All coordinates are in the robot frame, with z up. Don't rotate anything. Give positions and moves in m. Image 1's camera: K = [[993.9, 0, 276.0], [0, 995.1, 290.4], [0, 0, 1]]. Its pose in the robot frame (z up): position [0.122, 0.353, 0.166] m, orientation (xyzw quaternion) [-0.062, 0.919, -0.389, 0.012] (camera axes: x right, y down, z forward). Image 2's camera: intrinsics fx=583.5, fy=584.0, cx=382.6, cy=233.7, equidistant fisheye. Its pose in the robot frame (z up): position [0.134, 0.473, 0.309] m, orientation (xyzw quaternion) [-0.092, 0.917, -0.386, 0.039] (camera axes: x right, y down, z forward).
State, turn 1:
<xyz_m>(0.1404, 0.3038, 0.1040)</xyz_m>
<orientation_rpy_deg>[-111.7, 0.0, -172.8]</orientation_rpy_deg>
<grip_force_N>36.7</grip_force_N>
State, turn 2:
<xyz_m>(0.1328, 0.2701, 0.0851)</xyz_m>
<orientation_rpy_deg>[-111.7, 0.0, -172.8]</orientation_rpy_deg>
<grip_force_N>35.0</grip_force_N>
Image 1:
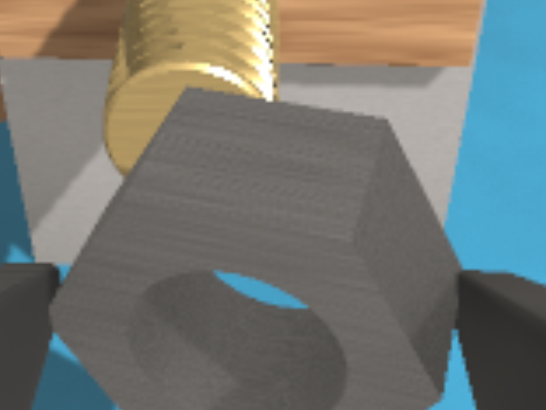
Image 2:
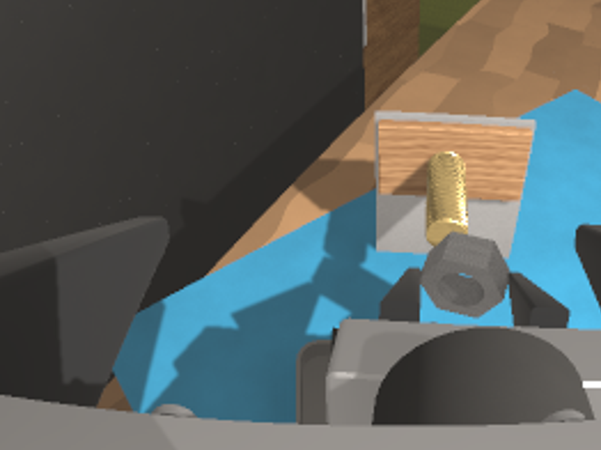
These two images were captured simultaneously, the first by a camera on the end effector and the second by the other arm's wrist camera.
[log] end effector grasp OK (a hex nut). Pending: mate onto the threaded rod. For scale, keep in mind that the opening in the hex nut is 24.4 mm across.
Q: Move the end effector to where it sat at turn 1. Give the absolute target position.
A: (0.1404, 0.3038, 0.1040)
